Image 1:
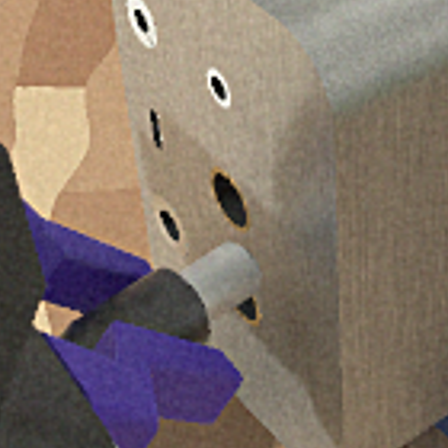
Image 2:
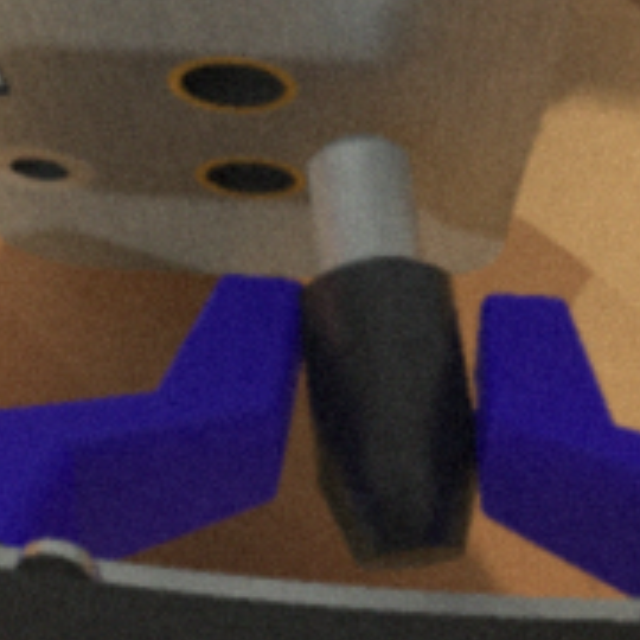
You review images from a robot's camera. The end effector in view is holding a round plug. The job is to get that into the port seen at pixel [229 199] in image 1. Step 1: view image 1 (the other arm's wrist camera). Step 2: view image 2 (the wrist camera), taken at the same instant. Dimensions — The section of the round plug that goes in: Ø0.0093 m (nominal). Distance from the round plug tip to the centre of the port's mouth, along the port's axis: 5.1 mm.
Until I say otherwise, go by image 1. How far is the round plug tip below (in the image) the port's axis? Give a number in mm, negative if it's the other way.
10.4
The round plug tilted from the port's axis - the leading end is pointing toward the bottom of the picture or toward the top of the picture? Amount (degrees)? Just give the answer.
3° up
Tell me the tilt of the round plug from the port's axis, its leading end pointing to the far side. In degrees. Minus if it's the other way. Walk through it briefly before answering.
Leading end at (246, 264)
20 mm back along its center line: (150, 325)
If it were straight, that would be at (141, 322)
The difference has a component of 5.5 px to the near side
At about 1.79 px/mm, that's 5.5 / 1.79 = 3.1 mm
Its back end leans asin(3.1 / 20) = 9° that way, so its leading end points to the far side
Final answer: 9
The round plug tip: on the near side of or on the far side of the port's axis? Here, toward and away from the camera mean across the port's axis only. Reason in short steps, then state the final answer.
Image 1: leading end at (246, 264), port at (229, 199)
Image 2: leading end at (356, 150), port at (232, 85)
Let g be the gap along the axis, d the offset away from image 1's camera, and s the offset downward in image 1
s ≈ 10.4 mm
In image 1 it looks 2.4 mm out along the axis: 0.93 g + 0.37 d - 0.01 s = 2.4
In image 2 it looks 11.8 mm across the axis (right is positive): -0.58 d + 0.82 s = 11.8
Solving: g = 4.9 mm, d = -5.6 mm
Final answer: near side
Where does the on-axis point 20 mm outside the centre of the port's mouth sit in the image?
(127, 254)
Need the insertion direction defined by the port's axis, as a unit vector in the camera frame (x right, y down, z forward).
[0.73, -0.41, 0.54]
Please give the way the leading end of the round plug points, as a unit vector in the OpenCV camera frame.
[0.62, -0.42, 0.66]
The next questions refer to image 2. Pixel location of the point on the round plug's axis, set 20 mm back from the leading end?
(383, 355)
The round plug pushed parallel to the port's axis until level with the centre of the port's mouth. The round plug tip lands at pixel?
(358, 101)
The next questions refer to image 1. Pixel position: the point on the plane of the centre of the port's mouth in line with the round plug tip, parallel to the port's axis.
(271, 249)
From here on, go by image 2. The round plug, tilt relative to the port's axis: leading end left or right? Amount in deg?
8° left
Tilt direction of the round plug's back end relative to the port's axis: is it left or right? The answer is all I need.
right
